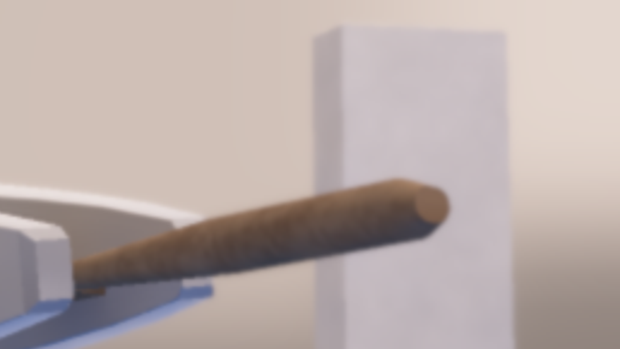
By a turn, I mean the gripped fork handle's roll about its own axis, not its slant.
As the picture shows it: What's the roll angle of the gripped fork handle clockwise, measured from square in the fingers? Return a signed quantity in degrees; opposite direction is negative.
11

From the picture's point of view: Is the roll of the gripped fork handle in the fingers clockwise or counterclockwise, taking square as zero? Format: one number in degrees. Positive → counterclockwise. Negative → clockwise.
-11
